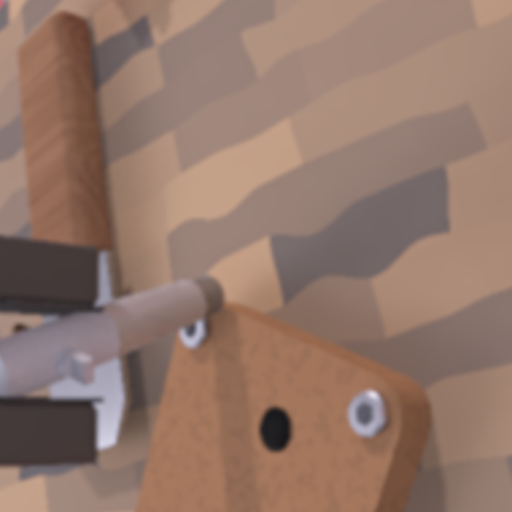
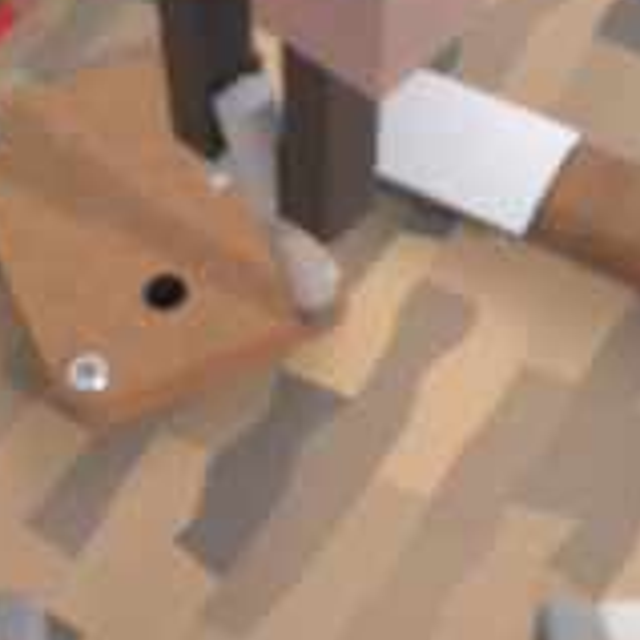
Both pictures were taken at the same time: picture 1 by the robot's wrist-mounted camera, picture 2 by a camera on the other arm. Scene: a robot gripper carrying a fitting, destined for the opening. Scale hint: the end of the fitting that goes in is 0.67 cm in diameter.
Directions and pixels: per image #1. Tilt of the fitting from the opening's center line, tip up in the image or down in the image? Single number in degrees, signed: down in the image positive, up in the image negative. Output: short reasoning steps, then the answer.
Tip at (211, 293)
30 mm back along its center line: (72, 344)
If it were straight, that would be at (63, 277)
The difference has a component of 66.2 px down in the image
At about 6.61 px/mm, that's 66.2 / 6.61 = 10.0 mm
Its rear end leans asin(10.0 / 30) = 19° that way, so its tip points up in the image
Final answer: -19
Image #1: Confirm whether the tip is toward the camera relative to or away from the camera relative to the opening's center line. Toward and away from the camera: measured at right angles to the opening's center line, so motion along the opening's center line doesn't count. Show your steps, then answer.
Image #1: tip at (211, 293), opening at (275, 429)
Image #2: tip at (320, 314), opening at (165, 292)
Let g be the gap along the axis, d the offset away from image #1's camera, and s the offset downward in image #1
s ≈ -22.1 mm
In image #1 it looks 10.3 mm out along the axis: 0.7 g + 0.71 d + 0.08 s = 10.3
In image #2 it looks 24.3 mm across the axis (right is positive): 0.84 d - 0.54 s = 24.3
Solving: g = 2.3 mm, d = 14.7 mm
Final answer: away
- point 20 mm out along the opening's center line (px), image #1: (180, 431)
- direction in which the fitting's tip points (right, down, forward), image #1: [0.69, -0.33, 0.64]
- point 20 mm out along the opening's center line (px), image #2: (153, 220)
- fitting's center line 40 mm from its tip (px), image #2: (252, 119)
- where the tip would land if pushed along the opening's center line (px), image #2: (320, 321)
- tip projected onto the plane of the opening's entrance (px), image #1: (221, 294)
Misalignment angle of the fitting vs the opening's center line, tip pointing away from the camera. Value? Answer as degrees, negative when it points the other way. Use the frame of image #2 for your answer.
-15
